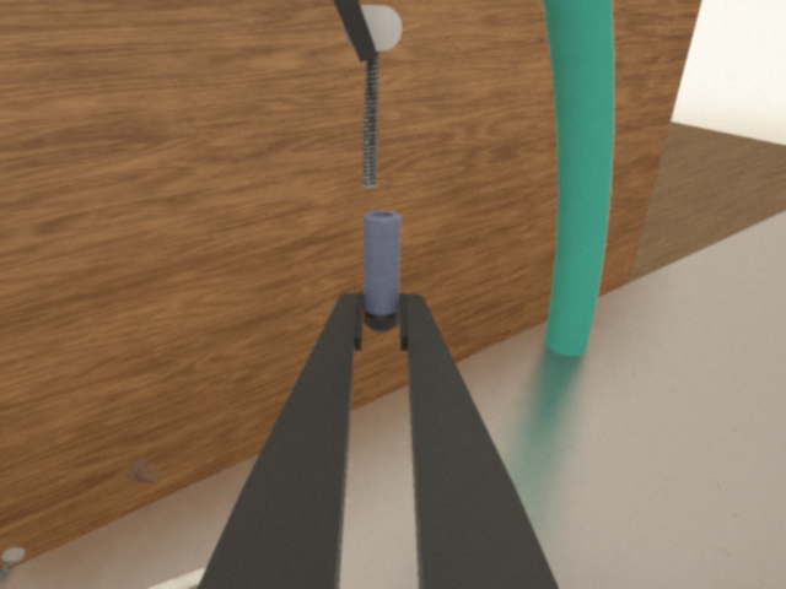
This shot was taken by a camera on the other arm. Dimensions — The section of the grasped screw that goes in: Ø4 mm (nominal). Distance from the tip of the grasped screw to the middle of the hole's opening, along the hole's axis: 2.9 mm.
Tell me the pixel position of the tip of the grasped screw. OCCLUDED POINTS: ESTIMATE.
x=369, y=186
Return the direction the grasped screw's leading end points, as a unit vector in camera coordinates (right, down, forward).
[-0.04, 0.91, 0.42]
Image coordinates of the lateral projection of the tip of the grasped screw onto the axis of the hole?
x=382, y=201
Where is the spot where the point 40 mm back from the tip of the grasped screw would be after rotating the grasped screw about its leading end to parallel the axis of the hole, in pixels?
x=369, y=10
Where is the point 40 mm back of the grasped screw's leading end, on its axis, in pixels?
x=373, y=10
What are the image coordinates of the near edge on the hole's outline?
x=382, y=217
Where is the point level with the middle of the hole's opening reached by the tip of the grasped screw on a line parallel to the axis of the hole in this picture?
x=369, y=197
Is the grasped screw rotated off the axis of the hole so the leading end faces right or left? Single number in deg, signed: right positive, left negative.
-1
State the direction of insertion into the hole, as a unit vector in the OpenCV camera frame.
[-0.02, 0.92, 0.39]
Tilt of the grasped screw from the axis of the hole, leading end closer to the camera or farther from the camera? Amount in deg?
farther, 2 degrees
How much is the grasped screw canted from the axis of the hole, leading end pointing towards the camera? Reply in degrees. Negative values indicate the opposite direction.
-2
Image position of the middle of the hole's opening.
x=382, y=214
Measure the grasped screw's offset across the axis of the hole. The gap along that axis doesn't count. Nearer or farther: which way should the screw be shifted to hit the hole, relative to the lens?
Nearer
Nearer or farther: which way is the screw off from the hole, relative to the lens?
Farther
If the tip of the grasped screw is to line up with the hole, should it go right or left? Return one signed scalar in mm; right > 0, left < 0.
3.1
